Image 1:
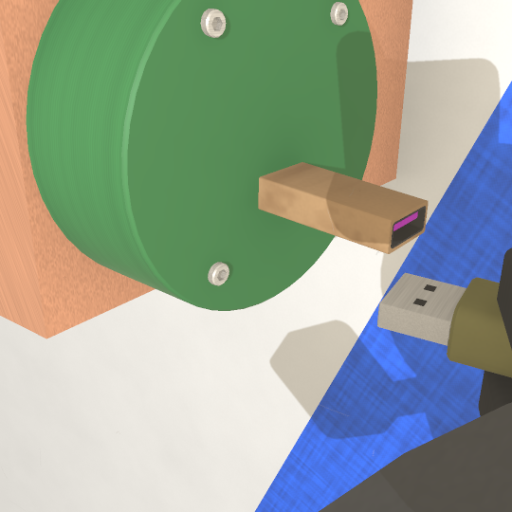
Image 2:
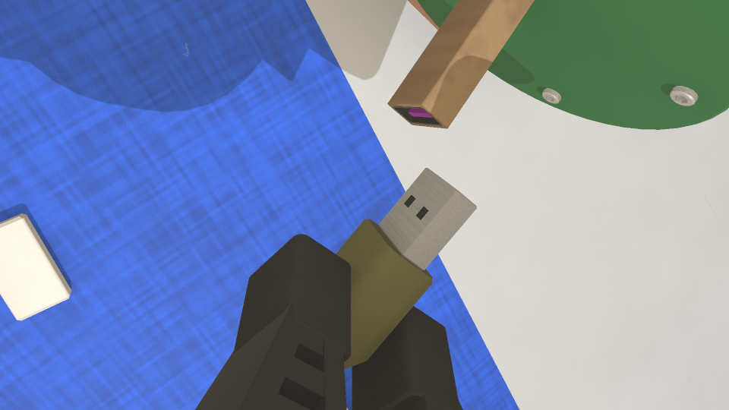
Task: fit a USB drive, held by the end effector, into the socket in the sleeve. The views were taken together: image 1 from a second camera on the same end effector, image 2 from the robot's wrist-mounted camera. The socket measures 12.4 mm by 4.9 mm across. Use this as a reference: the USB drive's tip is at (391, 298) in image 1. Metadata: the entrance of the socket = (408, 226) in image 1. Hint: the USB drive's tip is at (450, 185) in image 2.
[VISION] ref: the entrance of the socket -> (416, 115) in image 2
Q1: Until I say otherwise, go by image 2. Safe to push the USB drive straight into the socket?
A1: No. Swing the USB drive's rear end 5° right and 10° closer to the camera, pivoting on its tip. Shift the USB drive 11.4 mm left and 23.9 mm farther from the camera. Then push it straight in.
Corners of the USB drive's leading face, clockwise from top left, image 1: (404, 271), (401, 294), (376, 327), (378, 302)
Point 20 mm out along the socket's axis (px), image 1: (498, 256)
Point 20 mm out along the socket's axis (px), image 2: (358, 200)
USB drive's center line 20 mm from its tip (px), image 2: (365, 287)
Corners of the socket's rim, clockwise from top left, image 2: (393, 107), (422, 108), (440, 124), (410, 121)
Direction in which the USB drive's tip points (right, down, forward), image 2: [0.63, -0.77, -0.10]
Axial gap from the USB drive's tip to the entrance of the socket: 12.3 mm
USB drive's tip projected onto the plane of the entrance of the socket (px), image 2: (495, 118)
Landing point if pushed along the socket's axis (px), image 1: (330, 275)
